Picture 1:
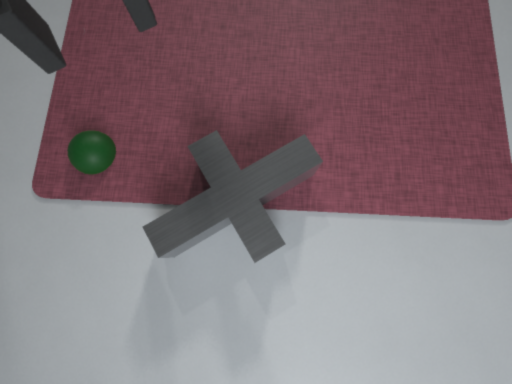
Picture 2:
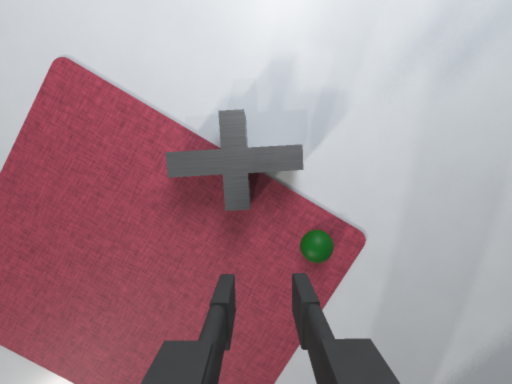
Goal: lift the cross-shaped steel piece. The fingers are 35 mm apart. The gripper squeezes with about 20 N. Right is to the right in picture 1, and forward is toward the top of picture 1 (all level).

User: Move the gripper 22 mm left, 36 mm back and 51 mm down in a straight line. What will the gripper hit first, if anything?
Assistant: Nothing
